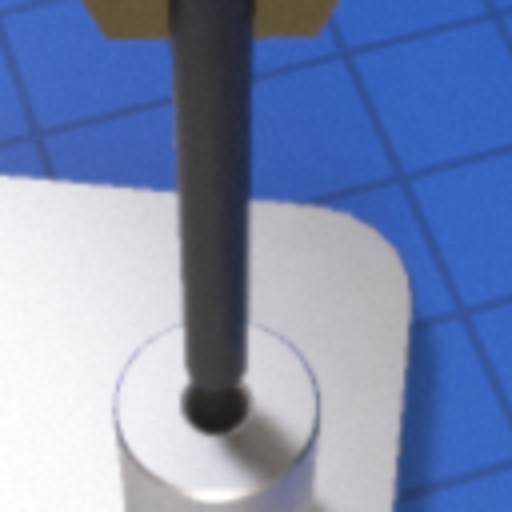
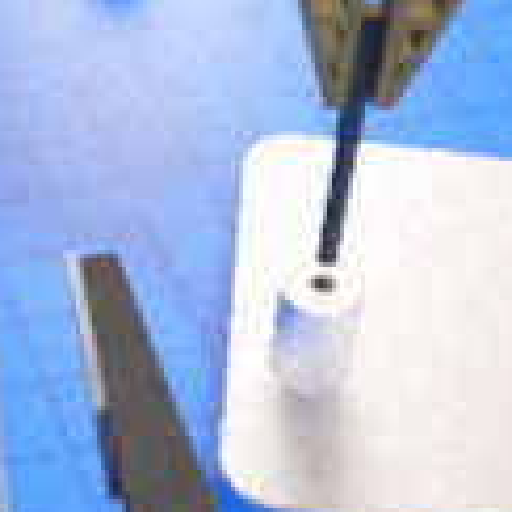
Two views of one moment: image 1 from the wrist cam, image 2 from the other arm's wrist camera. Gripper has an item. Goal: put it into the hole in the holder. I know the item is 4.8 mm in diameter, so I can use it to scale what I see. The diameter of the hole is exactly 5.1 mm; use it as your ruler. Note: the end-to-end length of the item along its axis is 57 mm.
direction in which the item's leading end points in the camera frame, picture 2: [-0.04, 0.72, 0.69]
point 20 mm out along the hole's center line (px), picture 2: [336, 204]
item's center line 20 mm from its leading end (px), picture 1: [214, 211]
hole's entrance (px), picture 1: [216, 403]
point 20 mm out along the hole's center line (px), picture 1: [215, 262]
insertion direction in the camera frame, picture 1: [0.01, 0.45, 0.89]
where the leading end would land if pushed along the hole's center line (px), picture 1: [216, 404]
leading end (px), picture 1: [216, 365]
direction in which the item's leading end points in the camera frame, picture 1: [0.01, 0.45, 0.89]
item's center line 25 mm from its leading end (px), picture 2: [344, 157]
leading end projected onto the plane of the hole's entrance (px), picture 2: [322, 283]
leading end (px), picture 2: [326, 259]
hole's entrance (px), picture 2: [322, 283]
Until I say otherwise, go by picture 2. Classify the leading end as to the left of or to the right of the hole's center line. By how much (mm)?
0 mm
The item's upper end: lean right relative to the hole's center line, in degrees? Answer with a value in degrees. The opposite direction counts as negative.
0.1
